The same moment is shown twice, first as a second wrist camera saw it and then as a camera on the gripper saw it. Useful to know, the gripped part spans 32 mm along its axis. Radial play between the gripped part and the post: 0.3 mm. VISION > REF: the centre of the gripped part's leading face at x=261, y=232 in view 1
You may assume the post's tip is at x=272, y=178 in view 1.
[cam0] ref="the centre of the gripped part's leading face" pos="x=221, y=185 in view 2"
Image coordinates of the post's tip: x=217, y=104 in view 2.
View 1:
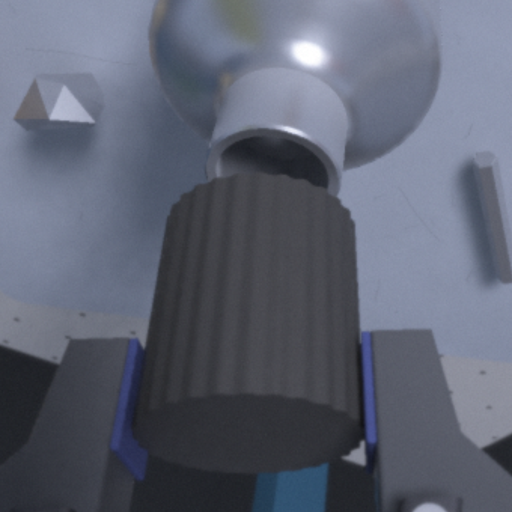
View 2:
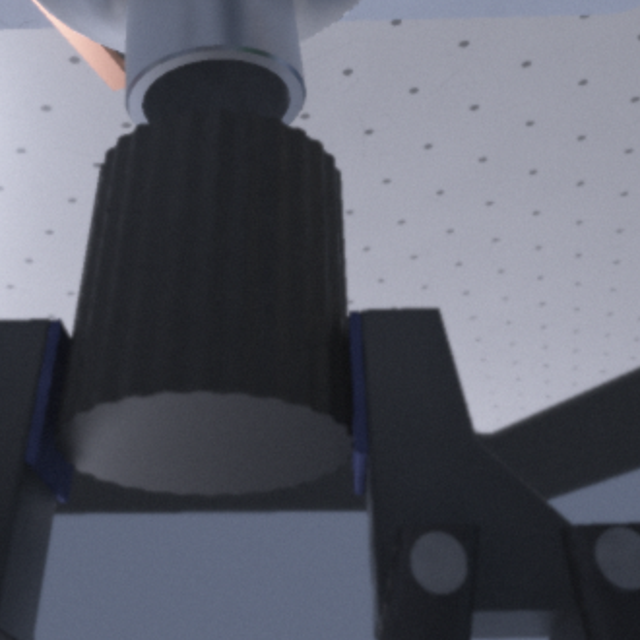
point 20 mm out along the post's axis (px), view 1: x=253, y=273
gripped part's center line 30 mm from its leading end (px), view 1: x=250, y=423
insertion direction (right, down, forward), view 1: [0.08, -0.70, 0.71]
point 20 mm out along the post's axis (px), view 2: x=226, y=243
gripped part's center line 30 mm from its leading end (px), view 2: x=207, y=431
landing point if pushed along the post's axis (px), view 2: x=216, y=104
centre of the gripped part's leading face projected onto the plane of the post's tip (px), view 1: x=272, y=177

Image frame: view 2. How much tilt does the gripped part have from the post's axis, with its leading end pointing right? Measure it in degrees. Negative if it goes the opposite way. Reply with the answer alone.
5.9

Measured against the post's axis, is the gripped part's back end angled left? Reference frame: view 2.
yes

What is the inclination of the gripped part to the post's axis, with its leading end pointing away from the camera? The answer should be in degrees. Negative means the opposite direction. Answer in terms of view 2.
4.8

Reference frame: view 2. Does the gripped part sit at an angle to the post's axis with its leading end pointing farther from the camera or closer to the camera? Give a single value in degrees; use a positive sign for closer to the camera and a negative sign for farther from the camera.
-4.8
